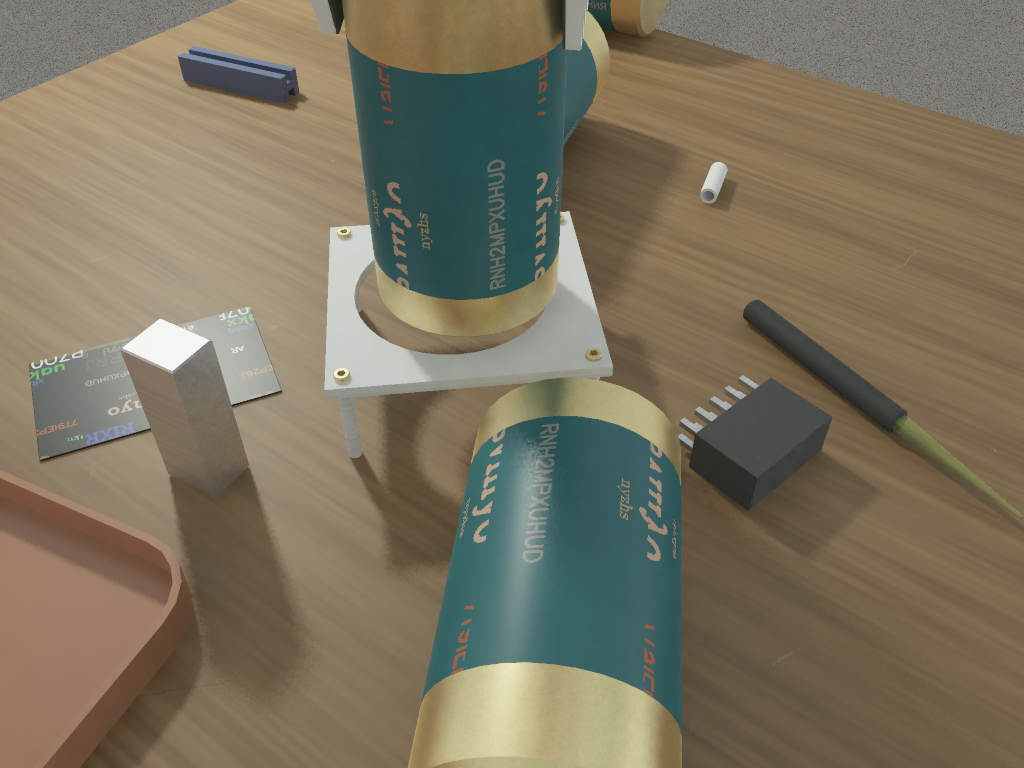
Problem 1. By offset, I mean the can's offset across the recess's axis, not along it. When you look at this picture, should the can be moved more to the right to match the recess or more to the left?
left
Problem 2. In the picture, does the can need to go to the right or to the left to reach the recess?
It needs to go to the left.
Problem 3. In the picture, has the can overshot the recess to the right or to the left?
It has overshot to the right.
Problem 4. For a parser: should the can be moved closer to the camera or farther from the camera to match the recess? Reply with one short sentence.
It should be moved farther from the camera.
